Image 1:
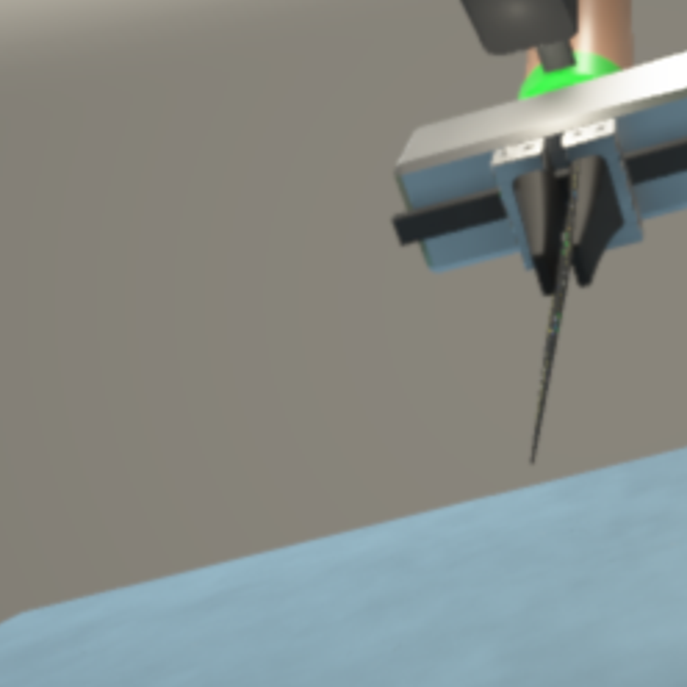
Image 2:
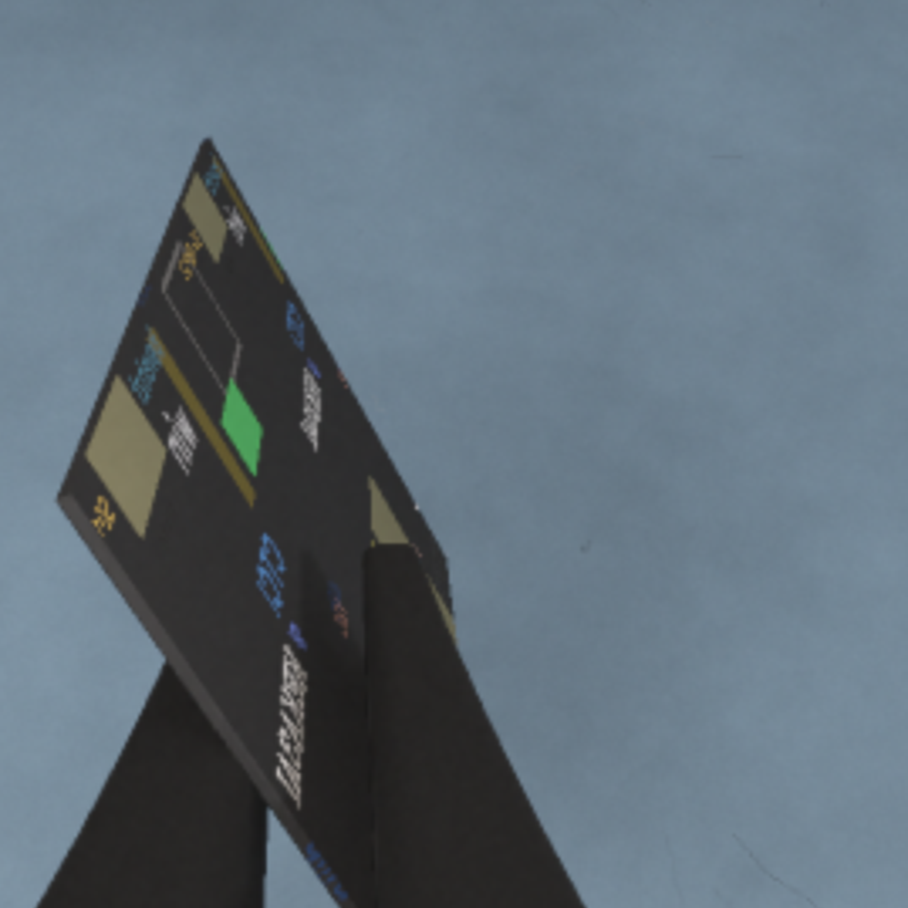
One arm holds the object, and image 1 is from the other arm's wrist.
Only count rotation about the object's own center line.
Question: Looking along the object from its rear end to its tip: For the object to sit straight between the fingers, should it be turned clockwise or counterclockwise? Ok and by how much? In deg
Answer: Clockwise, 26 degrees
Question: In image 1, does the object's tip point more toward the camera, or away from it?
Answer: Toward
